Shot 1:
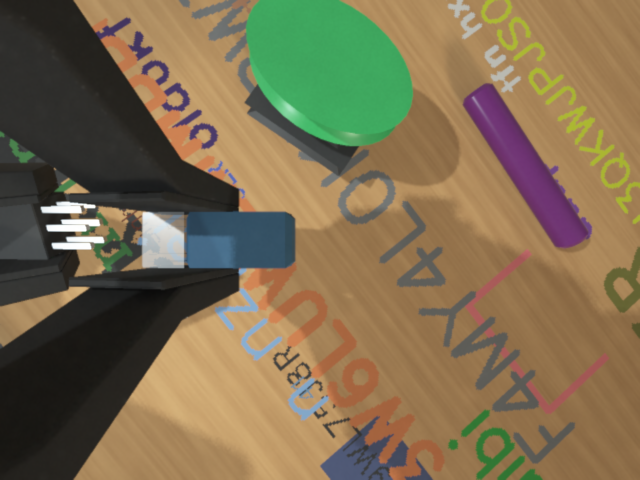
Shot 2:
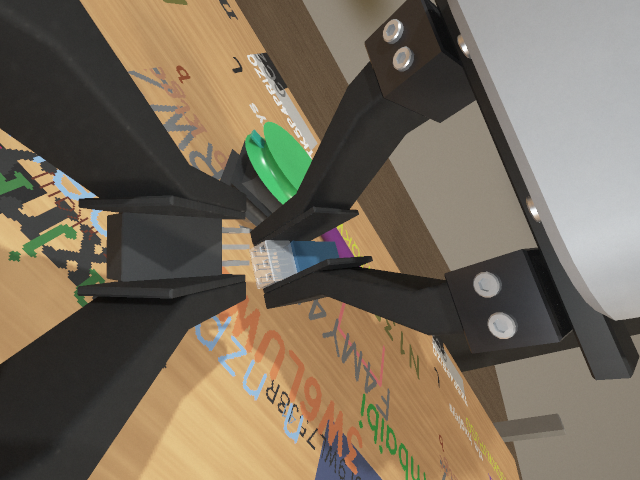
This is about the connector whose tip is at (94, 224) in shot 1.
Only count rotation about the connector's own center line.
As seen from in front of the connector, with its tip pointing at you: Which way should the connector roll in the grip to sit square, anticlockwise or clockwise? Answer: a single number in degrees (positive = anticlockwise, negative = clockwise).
0
